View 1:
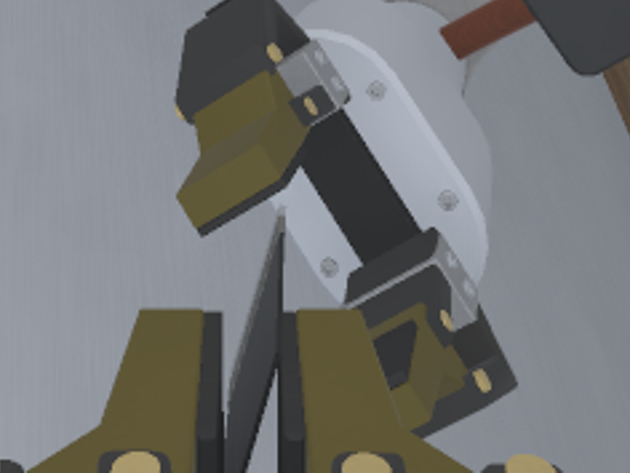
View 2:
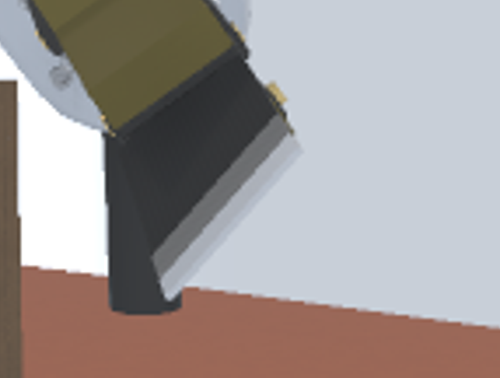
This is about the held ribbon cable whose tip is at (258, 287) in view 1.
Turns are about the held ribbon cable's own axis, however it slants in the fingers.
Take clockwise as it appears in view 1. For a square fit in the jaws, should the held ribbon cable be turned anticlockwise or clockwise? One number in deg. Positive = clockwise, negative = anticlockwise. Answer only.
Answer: -17

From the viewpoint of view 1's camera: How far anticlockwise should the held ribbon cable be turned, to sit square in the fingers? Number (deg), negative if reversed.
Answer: 17

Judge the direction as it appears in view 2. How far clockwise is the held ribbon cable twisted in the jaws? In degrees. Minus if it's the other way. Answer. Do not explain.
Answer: -17

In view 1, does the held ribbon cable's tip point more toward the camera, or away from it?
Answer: away
